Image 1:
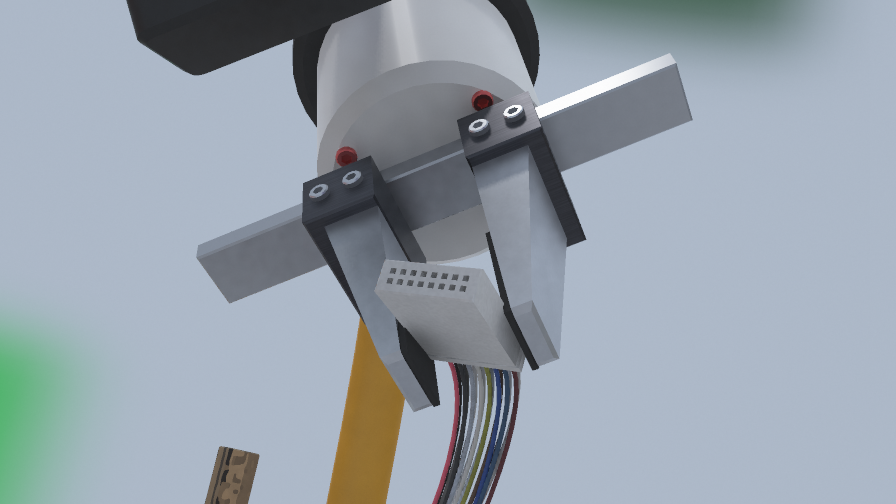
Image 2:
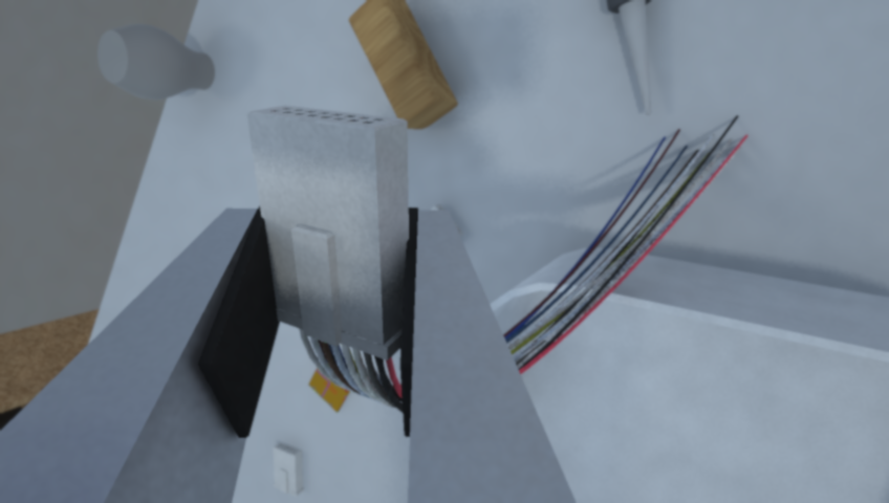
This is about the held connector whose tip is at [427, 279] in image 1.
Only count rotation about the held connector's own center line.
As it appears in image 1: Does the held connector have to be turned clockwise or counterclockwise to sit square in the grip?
Counterclockwise
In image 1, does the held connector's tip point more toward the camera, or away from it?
Toward
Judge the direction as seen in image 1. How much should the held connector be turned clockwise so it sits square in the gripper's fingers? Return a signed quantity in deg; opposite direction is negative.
-30
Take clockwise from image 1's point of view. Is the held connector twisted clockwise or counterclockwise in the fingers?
Clockwise
